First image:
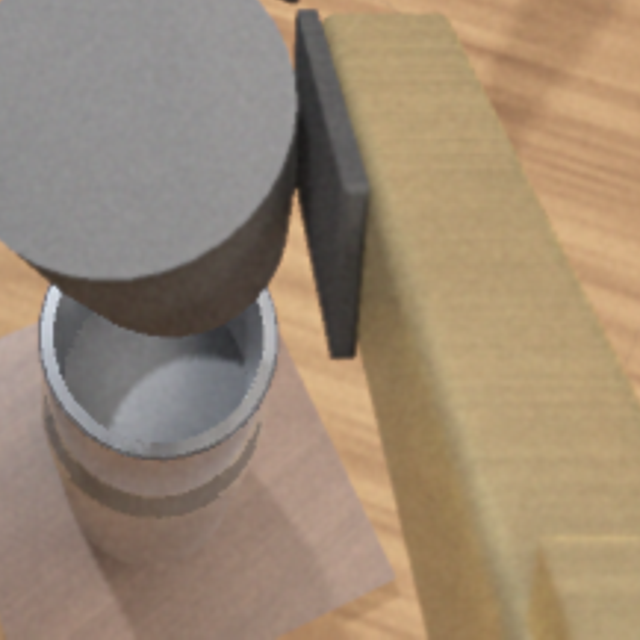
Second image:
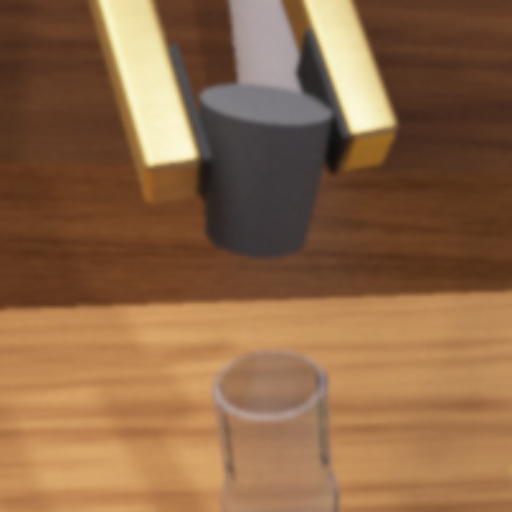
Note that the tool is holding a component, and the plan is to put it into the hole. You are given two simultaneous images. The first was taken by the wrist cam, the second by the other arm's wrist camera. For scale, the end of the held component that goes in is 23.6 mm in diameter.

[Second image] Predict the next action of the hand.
Tilt the component's upper end 9° left and 3° towards the camera, pivoting on its lower end. Shift the component 0.9 mm away from the camera. Then guide it straight in.
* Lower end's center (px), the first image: [171, 217]
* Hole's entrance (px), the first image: [158, 331]
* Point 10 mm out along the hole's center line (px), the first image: [160, 308]
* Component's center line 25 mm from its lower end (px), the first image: [122, 112]
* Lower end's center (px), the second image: [256, 235]
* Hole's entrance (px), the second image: [270, 381]
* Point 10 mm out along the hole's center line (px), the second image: [267, 347]
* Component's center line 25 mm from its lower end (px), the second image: [266, 113]
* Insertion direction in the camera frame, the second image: [0.01, 0.79, 0.61]
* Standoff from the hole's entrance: 38.5 mm
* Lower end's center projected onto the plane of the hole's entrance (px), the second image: [269, 384]
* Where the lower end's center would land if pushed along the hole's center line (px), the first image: [162, 324]
